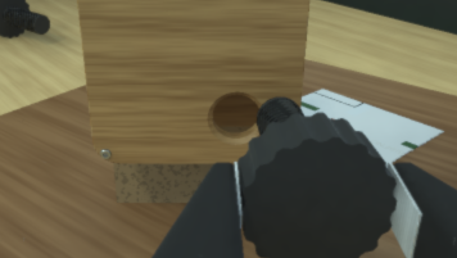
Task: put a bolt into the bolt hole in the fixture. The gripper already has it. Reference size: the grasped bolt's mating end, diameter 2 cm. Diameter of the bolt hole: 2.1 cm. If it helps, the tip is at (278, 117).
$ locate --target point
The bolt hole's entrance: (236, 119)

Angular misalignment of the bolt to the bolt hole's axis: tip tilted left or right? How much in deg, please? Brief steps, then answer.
Tip at (278, 117)
50 mm back along its center line: (302, 171)
If it were straight, that would be at (295, 178)
The difference has a component of 8.0 px right
At about 2.94 px/mm, that's 8.0 / 2.94 = 2.7 mm
Its tail end leans asin(2.7 / 50) = 3° that way, so its tip points left
Answer: left, 3°
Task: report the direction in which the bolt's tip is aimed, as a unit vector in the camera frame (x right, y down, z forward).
[-0.04, -0.42, 0.91]
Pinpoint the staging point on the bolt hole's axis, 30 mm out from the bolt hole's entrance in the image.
(240, 152)
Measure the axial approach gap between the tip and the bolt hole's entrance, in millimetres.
2.4 mm
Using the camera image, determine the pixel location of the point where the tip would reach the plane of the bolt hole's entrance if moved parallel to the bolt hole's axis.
(278, 115)
